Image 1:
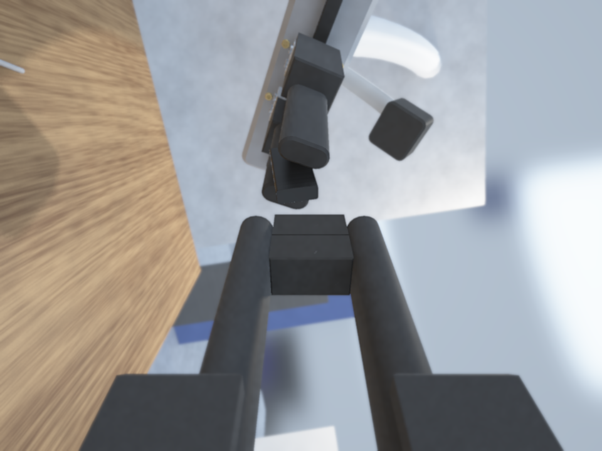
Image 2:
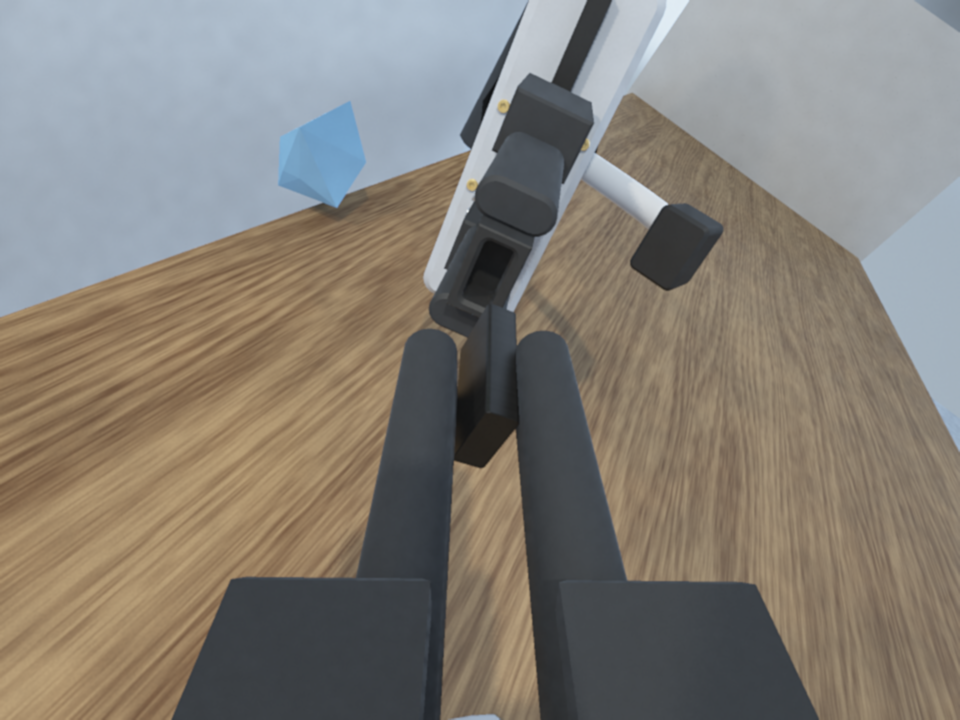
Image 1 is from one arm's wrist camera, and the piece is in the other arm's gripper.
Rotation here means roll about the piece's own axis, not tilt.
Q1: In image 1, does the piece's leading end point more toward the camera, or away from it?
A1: toward
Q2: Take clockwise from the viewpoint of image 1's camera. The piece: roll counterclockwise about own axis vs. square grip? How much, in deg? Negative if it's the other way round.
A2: 23
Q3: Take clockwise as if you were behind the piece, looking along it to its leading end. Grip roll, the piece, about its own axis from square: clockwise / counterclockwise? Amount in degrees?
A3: 23° clockwise
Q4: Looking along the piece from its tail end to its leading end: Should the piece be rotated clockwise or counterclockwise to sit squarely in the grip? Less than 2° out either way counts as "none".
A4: counterclockwise
